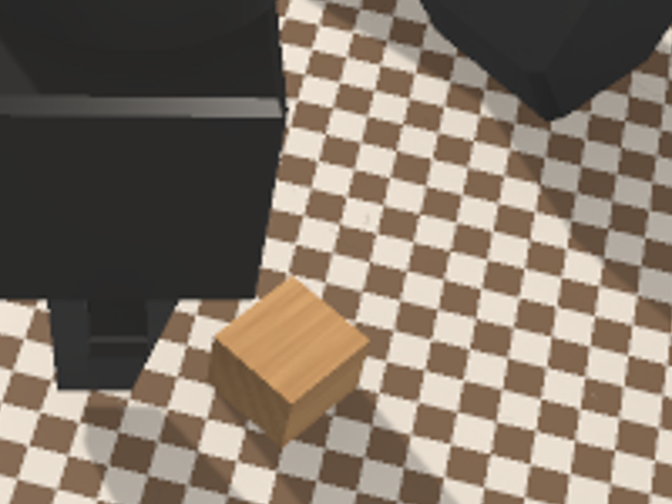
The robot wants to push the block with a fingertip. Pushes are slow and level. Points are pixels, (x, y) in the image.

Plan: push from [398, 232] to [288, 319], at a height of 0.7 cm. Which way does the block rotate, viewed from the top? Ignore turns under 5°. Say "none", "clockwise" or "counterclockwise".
counterclockwise
